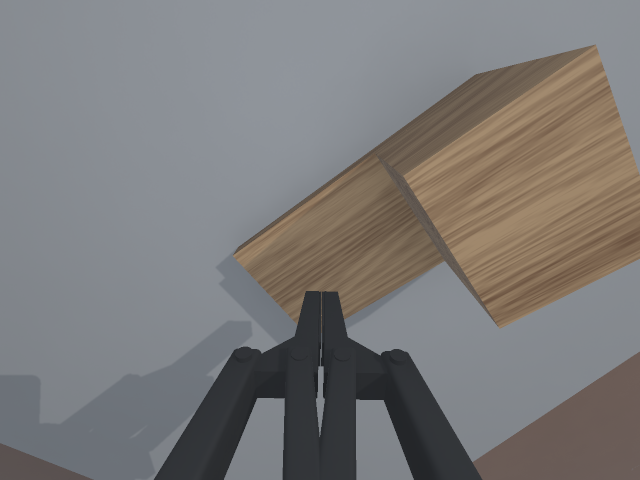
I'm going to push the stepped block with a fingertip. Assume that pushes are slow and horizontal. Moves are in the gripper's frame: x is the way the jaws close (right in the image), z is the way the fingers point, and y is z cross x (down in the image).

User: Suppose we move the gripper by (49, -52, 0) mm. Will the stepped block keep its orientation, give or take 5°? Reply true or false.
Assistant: false
